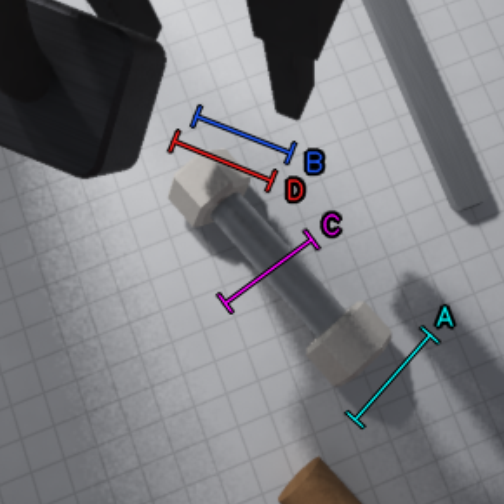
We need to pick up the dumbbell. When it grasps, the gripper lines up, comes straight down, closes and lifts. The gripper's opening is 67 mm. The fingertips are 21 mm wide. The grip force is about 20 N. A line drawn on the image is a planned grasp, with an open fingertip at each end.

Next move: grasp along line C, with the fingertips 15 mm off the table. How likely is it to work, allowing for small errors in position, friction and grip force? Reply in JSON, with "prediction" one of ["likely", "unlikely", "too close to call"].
{"prediction": "likely"}
